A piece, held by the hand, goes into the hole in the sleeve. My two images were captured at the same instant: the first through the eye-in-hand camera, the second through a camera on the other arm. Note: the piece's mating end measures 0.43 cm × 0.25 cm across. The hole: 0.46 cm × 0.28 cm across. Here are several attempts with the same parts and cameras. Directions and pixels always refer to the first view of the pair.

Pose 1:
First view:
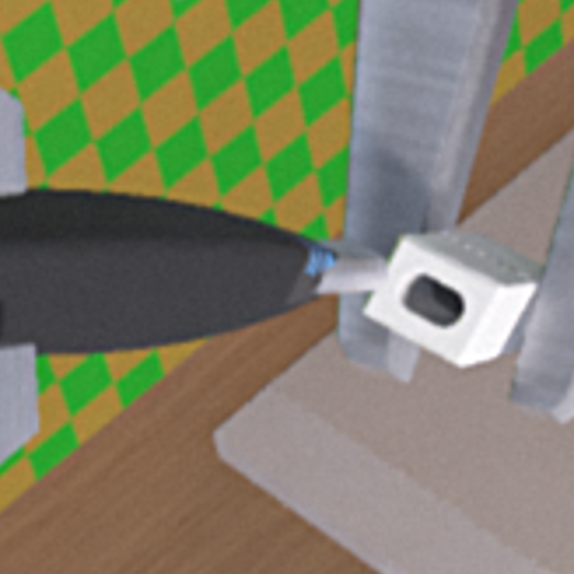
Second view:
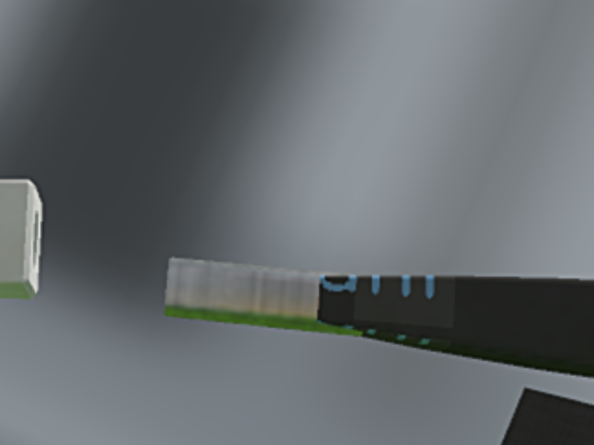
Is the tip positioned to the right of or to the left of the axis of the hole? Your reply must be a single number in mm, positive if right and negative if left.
-3
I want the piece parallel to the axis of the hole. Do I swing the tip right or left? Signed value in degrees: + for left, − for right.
3.7
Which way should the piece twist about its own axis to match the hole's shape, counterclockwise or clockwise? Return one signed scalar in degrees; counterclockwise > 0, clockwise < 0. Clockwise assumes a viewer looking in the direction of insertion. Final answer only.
-1.7
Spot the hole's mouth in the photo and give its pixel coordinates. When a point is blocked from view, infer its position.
[431, 299]

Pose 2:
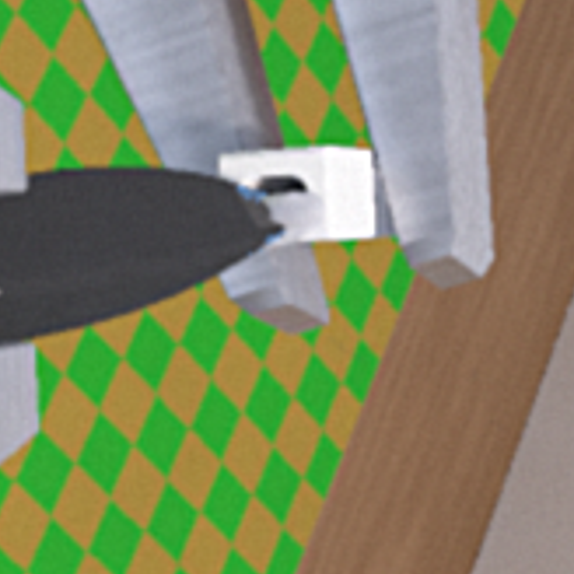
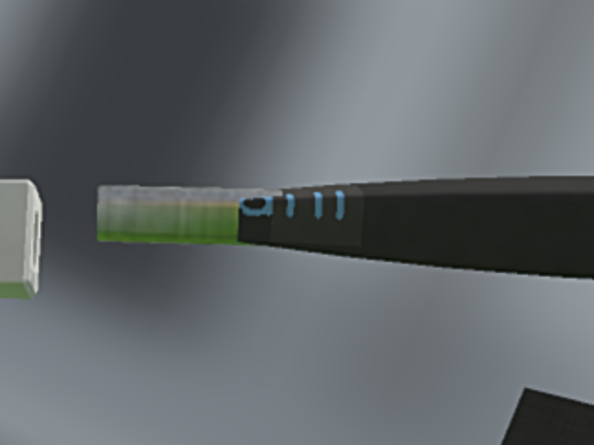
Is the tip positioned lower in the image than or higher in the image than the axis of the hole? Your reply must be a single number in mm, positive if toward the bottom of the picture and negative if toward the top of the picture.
1
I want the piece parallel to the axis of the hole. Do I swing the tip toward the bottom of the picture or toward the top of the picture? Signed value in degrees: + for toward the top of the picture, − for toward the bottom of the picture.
-2.1
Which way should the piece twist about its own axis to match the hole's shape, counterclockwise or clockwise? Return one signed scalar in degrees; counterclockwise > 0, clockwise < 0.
-28.8
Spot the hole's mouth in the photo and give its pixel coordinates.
[273, 195]
